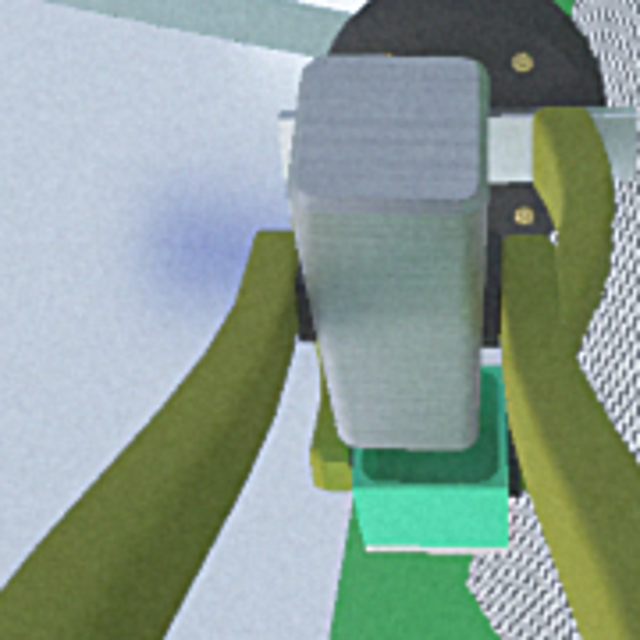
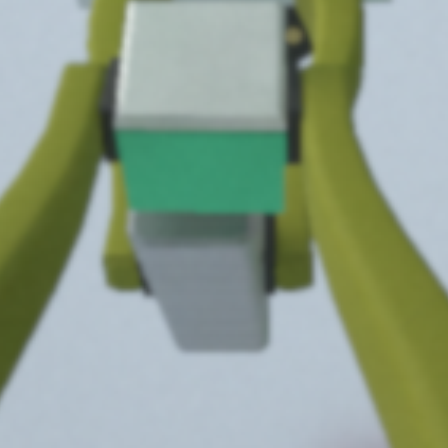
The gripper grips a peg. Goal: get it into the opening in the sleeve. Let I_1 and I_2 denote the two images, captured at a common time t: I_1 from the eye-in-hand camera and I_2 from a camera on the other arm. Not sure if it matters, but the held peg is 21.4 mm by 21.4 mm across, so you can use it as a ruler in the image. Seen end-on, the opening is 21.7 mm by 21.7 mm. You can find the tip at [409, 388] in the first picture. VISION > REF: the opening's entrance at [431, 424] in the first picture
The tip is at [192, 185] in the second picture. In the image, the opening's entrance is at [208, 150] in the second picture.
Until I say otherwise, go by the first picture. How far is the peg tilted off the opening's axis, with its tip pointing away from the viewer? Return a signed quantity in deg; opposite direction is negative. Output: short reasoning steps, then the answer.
If it were straight, the peg would be seen about 34° from end-on
It's seen about 24° from end-on
Its rear end leans 34 - 24 = 10° toward the viewer, so its tip points away from the viewer
So: 10
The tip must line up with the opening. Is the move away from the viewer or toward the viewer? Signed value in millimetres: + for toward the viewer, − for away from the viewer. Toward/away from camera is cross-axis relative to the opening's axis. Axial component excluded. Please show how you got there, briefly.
Tip at [409, 388], opening at [431, 424]
Gap along the axis ≈ 7.7 mm
Pushed straight in, it lands at [413, 414]
Its miss has a component of 12.2 px away from the viewer
Scale that way ≈ 5.16 px/mm
Offset = 12.2 / 5.16 = 2.4 mm
So: 2.4
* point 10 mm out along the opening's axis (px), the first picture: [427, 391]
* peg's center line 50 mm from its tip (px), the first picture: [396, 223]
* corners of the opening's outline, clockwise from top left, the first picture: [368, 369], [499, 369], [499, 482], [359, 481]
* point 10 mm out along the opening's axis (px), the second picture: [210, 183]
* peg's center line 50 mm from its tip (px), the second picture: [215, 281]
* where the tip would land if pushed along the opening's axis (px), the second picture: [189, 159]
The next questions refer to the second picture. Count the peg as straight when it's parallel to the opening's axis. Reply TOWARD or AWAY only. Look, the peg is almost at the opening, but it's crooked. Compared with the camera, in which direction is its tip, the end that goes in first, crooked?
TOWARD
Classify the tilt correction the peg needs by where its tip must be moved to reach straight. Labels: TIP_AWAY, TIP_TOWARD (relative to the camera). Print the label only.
TIP_AWAY
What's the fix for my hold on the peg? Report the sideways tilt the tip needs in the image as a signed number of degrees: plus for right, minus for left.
3°
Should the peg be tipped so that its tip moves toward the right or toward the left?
Its tip should move toward the right.
